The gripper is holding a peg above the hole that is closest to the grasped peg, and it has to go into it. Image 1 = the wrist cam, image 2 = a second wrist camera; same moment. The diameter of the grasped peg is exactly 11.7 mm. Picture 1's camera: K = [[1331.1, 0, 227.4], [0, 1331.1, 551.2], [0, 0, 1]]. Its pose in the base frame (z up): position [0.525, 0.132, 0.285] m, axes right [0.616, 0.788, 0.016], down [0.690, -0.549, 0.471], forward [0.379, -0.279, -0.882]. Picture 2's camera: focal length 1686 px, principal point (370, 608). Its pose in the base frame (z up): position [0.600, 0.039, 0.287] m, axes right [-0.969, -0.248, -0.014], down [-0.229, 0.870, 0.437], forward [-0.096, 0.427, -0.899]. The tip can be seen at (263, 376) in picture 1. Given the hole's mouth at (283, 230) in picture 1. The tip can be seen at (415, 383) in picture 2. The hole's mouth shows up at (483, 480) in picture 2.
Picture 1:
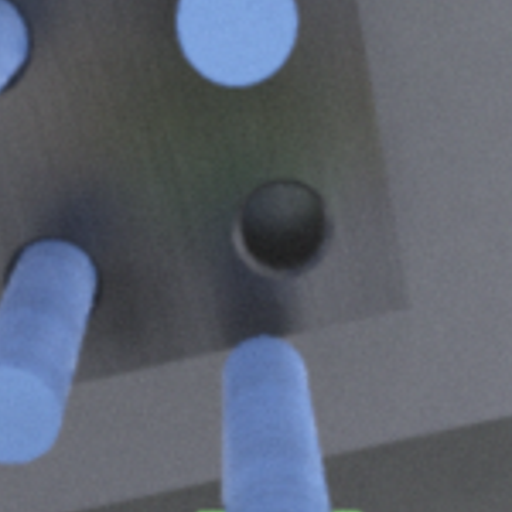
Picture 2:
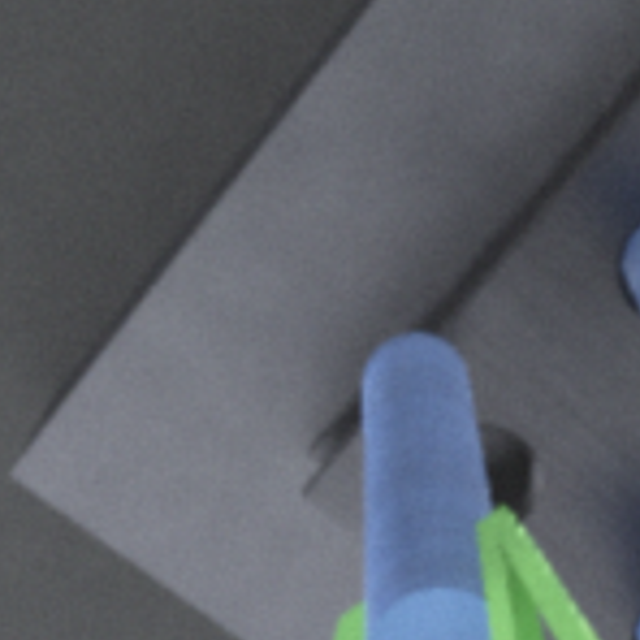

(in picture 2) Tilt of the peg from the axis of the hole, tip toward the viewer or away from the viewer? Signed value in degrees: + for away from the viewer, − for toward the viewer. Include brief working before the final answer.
If it were straight, the peg would be seen about 18° from end-on
It's seen about 19° from end-on
Its rear end leans 19 - 18 = 1° away from the viewer, so its tip points toward the viewer
Answer: -1
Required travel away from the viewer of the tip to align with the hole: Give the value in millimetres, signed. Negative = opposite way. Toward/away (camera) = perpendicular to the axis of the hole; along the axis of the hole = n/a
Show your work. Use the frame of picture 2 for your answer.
Picture 2: tip at (415, 383), hole at (483, 480)
Picture 1: tip at (263, 376), hole at (283, 230)
Let g be the gap along the axis, d the offset away from picture 2's camera, and s the offset to the right in picture 2
s ≈ -7.0 mm
In picture 2 it looks -11.7 mm out along the axis: 0.37 g + 0.93 d + 0.04 s = -11.7
In picture 1 it looks 19.2 mm out along the axis: 0.26 g - 0.69 d - 0.68 s = 19.2
Solving: g = 11.2 mm, d = -16.7 mm
Answer: +16.7
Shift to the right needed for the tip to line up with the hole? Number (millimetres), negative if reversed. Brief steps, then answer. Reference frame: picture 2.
Tip at (415, 383), hole at (483, 480)
Gap along the axis ≈ 11.3 mm
Pushed straight in, it lands at (414, 353)
Its miss has a component of 57.9 px to the left
Scale that way ≈ 8.33 px/mm
Offset = 57.9 / 8.33 = 7.0 mm
Answer: +7.0
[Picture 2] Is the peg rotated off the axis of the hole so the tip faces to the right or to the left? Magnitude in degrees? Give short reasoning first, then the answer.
Tip at (415, 383)
50 mm back along its center line: (433, 576)
If it were straight, that would be at (421, 569)
The difference has a component of 11.7 px to the right
At about 11.69 px/mm, that's 11.7 / 11.69 = 1.0 mm
Its rear end leans asin(1.0 / 50) = 1° that way, so its tip points to the left
Answer: 1° left
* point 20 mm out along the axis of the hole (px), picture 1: (291, 269)
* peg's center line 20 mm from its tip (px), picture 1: (268, 427)
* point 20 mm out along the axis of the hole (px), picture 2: (491, 546)
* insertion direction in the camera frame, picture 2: [0.01, -0.44, 0.90]
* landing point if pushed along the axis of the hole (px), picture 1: (260, 349)
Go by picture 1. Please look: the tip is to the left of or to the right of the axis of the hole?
left
